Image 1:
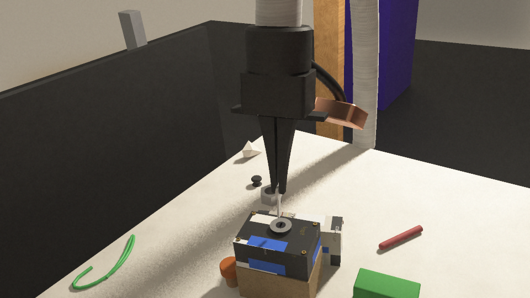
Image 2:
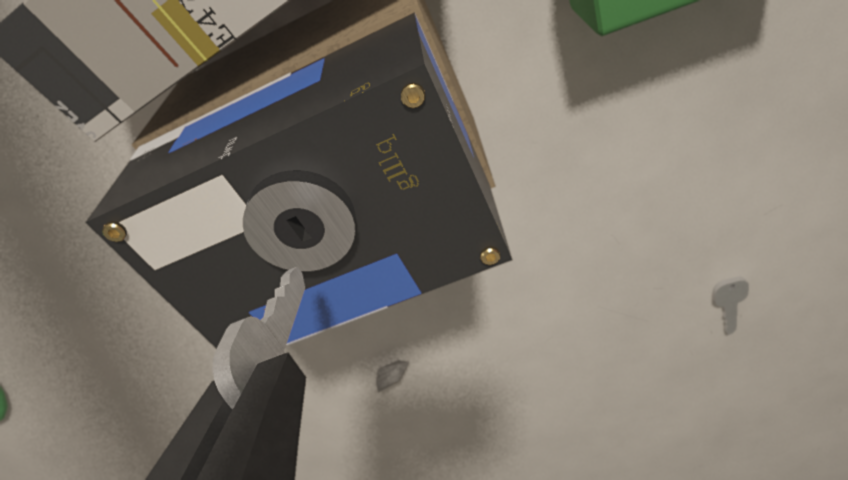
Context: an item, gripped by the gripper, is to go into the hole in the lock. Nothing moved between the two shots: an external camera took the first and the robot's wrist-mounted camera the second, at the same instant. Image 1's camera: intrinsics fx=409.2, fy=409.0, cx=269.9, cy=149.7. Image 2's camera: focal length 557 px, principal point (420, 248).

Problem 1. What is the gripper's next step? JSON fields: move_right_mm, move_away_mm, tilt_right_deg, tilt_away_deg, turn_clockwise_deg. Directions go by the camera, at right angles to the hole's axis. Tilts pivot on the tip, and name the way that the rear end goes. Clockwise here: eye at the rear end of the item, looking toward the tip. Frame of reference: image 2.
{"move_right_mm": -1.0, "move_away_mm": -2.1, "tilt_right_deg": 6, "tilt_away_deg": 8, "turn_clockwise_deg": 0}
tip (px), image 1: (279, 217)
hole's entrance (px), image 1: (280, 224)
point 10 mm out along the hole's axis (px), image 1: (280, 219)
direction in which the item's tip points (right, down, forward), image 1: [0.01, 0.93, 0.36]
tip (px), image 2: (295, 271)
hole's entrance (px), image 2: (299, 229)
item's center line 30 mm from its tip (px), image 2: (266, 348)
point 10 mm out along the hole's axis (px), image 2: (294, 252)
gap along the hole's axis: 15 mm
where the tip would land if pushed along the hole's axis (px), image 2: (301, 235)
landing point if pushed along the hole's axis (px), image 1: (279, 225)
